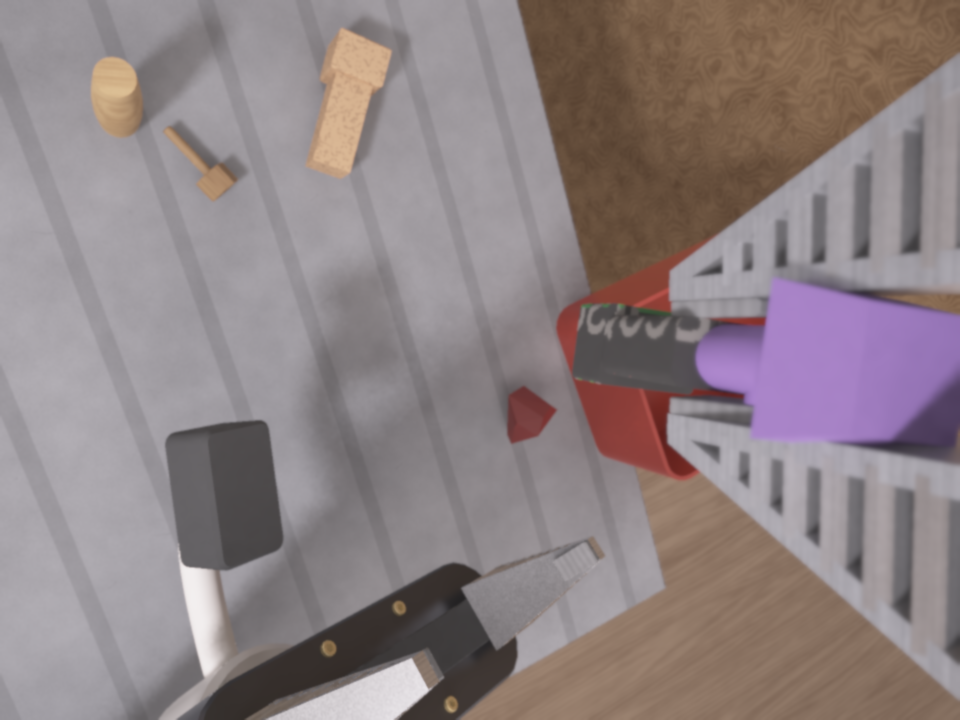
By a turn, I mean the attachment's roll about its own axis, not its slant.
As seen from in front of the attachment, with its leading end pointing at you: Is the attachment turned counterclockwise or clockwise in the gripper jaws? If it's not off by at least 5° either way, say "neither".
counterclockwise
